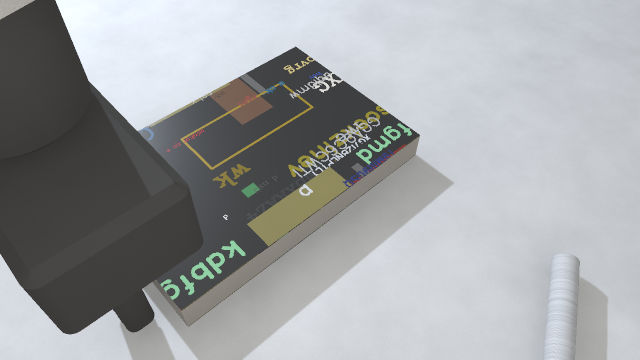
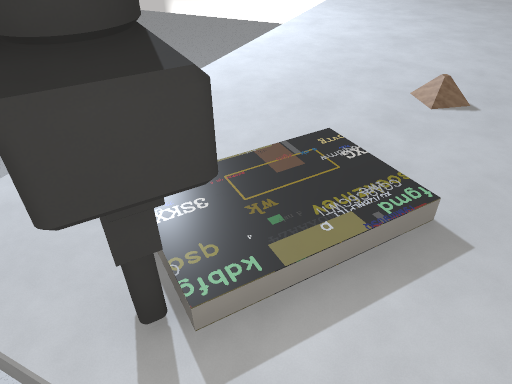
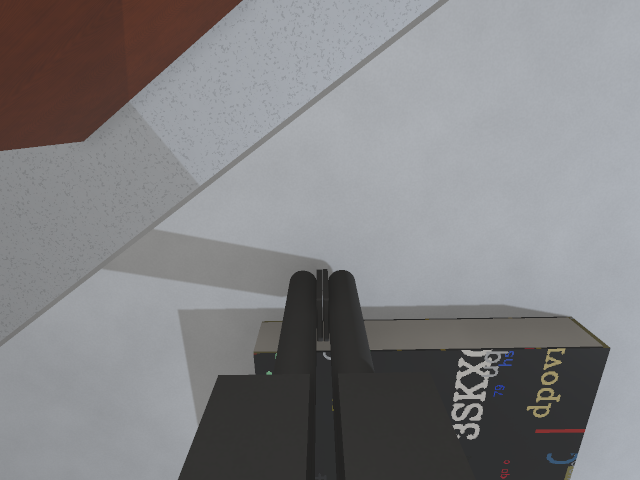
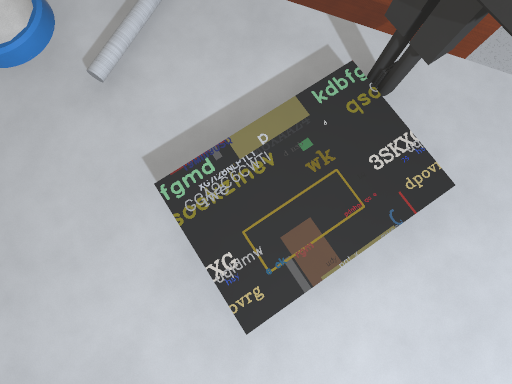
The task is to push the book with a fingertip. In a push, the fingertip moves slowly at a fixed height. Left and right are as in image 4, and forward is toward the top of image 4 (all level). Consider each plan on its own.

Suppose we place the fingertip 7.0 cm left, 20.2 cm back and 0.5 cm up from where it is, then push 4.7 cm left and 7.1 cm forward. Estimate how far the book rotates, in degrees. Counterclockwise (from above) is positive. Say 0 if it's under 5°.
-29

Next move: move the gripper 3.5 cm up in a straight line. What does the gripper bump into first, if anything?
Nothing

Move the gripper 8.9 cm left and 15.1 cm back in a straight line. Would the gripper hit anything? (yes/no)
yes
